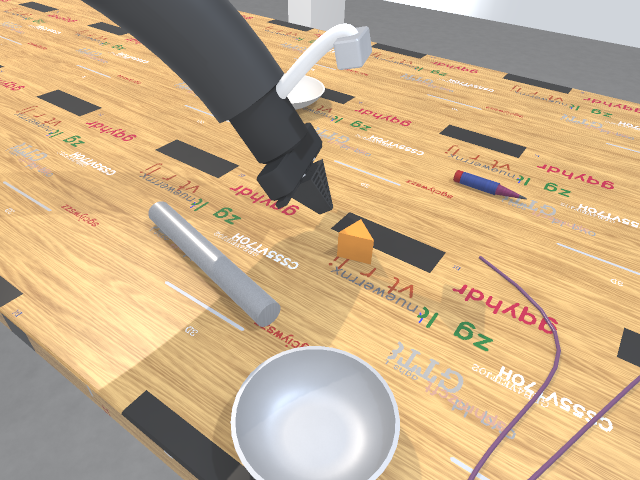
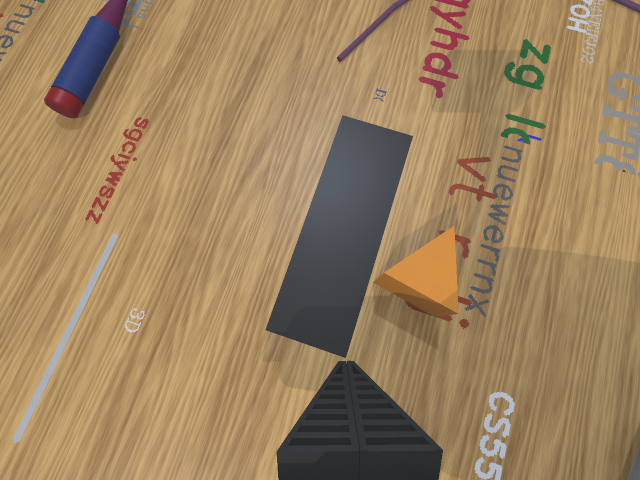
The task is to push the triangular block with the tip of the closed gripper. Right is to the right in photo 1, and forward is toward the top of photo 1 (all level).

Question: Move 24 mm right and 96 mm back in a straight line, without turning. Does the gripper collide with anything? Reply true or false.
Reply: true
